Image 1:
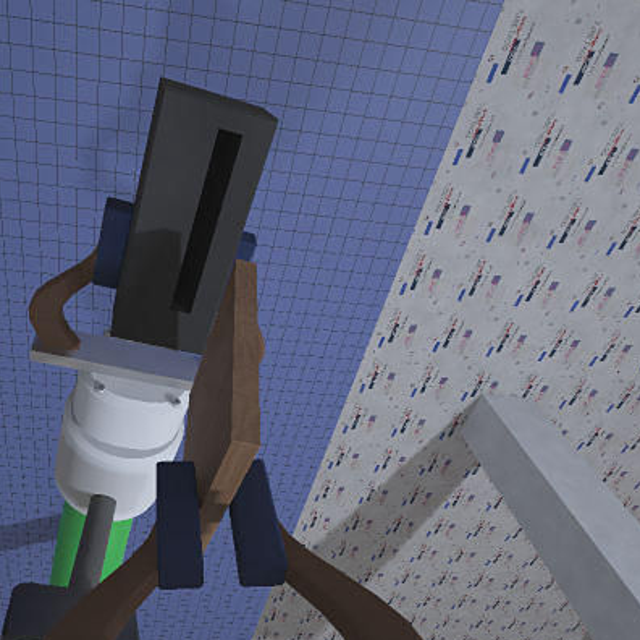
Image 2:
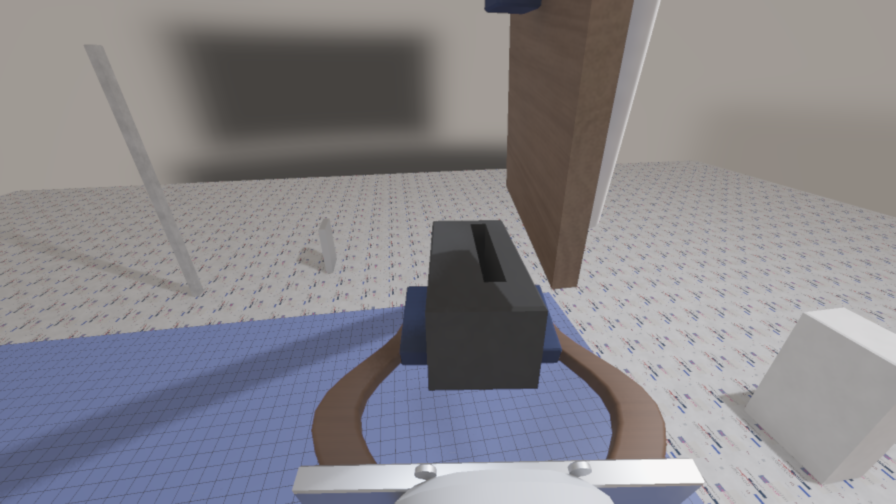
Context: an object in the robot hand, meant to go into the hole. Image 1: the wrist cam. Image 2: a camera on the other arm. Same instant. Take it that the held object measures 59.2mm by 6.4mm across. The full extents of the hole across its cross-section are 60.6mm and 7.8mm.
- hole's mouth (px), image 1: (203, 229)
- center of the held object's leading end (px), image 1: (219, 335)
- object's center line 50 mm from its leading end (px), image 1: (212, 451)
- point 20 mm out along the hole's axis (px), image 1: (208, 250)
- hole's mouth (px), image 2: (484, 247)
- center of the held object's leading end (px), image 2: (533, 226)
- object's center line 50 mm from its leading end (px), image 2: (548, 44)
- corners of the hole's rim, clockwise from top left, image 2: (470, 223), (485, 223), (506, 281), (483, 282)
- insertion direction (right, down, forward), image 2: [0.01, 0.91, 0.40]
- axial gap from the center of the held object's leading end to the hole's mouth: 18.7 mm
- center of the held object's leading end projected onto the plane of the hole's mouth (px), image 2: (528, 277)
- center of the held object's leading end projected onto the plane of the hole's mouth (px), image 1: (213, 312)

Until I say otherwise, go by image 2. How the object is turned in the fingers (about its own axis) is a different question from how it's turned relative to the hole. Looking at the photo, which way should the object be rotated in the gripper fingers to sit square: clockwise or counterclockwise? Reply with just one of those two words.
counterclockwise

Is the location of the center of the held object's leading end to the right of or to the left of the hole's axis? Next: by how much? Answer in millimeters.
right, 17.0 mm

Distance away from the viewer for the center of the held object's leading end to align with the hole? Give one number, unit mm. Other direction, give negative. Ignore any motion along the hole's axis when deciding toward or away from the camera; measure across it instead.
24.8

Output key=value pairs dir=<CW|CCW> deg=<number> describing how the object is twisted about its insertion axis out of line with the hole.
dir=CCW deg=2

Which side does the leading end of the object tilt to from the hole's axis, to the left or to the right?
right

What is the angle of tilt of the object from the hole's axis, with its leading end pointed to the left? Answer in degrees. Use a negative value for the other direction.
-2

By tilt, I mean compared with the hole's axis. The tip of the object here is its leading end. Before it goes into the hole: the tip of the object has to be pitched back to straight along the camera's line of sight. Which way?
Toward the lens

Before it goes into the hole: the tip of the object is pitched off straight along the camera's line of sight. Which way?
Away from the lens
